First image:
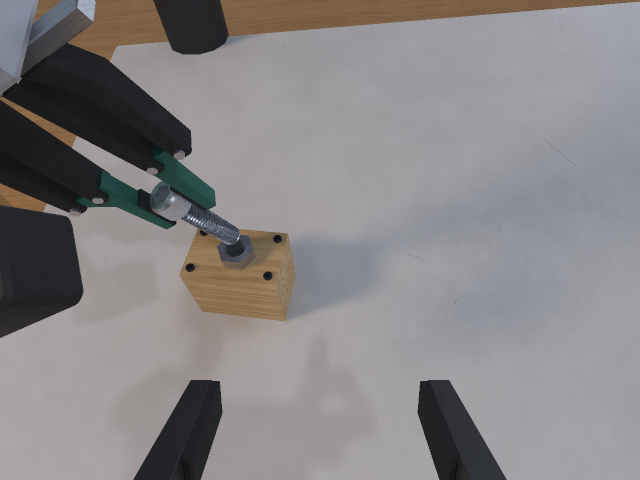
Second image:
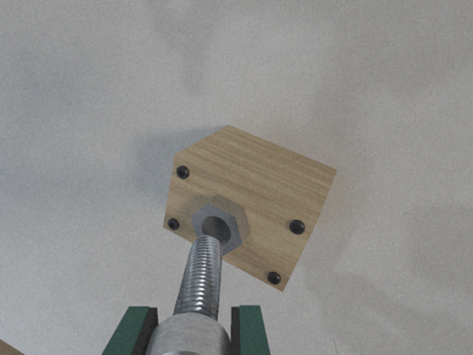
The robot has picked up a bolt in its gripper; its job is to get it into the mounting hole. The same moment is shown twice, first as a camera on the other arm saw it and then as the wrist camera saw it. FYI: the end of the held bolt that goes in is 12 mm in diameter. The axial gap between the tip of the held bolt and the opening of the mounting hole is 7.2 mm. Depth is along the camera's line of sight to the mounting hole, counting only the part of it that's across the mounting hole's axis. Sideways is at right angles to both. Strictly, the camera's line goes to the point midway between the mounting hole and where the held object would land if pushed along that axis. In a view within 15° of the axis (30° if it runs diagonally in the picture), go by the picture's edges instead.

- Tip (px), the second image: (206, 249)
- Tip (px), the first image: (232, 236)
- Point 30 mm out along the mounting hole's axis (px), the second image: (169, 282)
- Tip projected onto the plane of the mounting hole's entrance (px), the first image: (235, 243)
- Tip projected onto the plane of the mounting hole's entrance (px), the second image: (216, 238)
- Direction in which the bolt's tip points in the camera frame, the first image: [0.44, 0.36, 0.82]
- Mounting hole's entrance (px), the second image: (215, 230)
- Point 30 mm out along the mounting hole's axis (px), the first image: (223, 216)
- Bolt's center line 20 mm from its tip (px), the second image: (201, 281)
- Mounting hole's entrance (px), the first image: (235, 248)
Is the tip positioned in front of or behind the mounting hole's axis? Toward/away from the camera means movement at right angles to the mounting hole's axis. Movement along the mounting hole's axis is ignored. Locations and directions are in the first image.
Behind
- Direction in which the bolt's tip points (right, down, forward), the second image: [-0.01, -0.28, 0.96]
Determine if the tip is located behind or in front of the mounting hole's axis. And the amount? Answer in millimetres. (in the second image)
3 mm behind
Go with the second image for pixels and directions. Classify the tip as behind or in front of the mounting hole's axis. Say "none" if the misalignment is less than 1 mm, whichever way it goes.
Behind
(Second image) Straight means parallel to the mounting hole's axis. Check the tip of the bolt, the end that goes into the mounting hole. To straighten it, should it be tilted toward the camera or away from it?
Toward the camera
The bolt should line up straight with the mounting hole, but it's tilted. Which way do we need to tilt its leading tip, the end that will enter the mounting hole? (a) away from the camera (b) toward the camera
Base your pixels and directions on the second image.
b
